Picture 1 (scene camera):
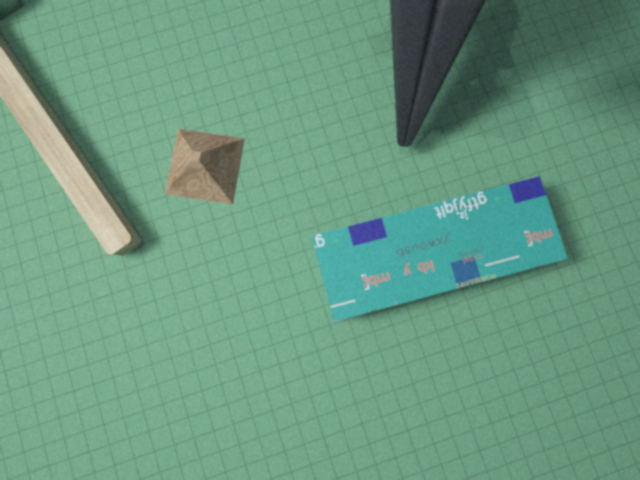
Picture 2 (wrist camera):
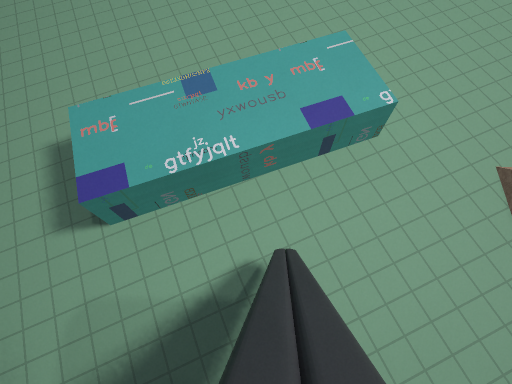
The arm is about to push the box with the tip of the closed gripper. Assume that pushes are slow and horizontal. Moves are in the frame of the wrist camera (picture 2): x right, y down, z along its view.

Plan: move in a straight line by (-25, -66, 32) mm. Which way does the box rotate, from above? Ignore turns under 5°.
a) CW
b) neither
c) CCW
b

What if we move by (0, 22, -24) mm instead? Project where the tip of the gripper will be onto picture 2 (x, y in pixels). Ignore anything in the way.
(291, 326)

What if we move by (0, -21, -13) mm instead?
(288, 207)

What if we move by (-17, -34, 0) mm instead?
(246, 177)

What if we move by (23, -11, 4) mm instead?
(333, 227)

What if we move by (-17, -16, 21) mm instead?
(248, 213)
